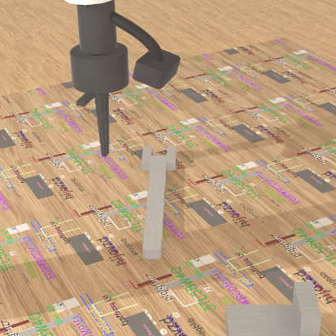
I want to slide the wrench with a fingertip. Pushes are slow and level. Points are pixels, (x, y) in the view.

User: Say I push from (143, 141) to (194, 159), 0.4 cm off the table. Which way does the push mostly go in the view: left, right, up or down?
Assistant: right

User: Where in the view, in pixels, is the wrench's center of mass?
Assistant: (156, 191)

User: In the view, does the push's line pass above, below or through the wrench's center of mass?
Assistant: Above it

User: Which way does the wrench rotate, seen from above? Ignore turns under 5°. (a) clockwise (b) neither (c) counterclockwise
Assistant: a
